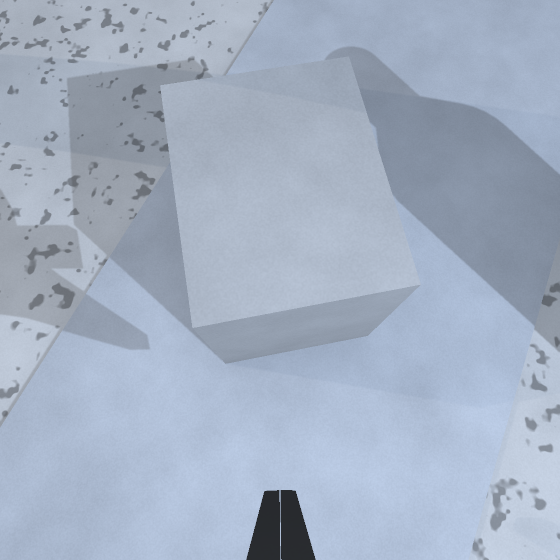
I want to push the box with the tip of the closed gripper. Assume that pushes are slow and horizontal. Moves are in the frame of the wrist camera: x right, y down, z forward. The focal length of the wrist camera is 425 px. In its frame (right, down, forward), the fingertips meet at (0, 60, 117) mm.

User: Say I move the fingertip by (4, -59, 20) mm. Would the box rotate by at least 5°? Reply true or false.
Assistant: false

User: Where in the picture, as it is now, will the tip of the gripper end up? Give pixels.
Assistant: (291, 283)
